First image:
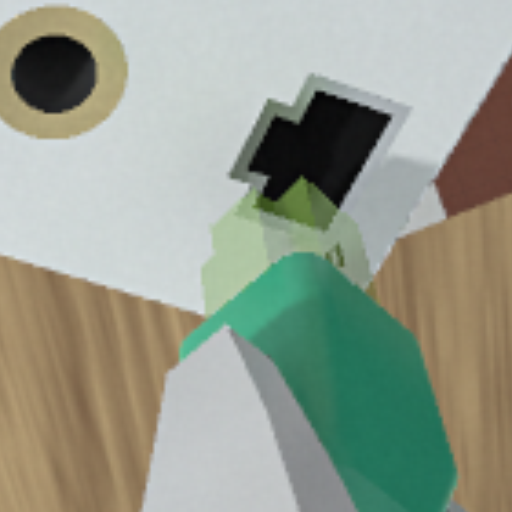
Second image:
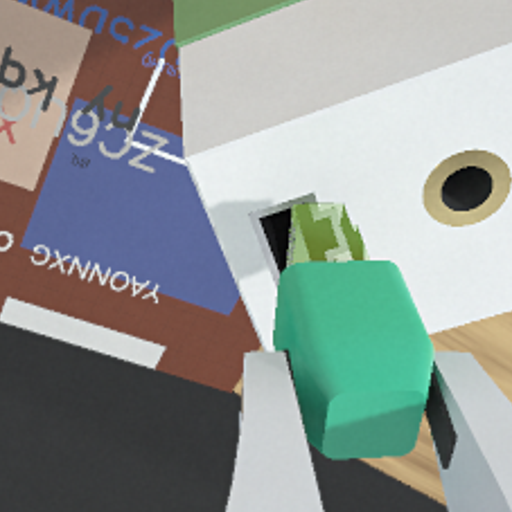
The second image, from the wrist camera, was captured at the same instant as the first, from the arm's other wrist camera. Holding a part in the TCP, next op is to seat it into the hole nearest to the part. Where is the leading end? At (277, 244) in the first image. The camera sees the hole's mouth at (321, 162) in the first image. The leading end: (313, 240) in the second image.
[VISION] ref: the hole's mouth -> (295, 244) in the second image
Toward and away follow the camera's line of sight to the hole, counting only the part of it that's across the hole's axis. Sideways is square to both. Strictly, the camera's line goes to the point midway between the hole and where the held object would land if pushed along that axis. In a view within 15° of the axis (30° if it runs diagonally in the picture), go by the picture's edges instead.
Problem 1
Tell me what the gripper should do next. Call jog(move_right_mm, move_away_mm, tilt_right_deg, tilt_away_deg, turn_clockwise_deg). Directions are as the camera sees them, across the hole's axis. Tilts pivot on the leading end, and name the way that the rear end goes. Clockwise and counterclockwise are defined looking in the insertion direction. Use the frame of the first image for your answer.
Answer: jog(5.3, -1.7, 2, 2, -22)
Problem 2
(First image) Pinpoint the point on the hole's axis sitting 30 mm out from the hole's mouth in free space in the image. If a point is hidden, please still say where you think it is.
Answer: (389, 379)
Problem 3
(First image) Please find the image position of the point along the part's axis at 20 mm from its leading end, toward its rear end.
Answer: (305, 389)
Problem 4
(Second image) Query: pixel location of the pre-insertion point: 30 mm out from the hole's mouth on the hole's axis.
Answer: (323, 380)
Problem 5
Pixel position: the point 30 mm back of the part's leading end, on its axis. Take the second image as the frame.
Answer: (360, 386)
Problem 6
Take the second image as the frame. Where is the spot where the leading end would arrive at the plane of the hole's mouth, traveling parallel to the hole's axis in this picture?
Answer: (306, 211)
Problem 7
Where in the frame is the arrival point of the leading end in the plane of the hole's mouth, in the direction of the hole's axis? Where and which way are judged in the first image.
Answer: (265, 197)
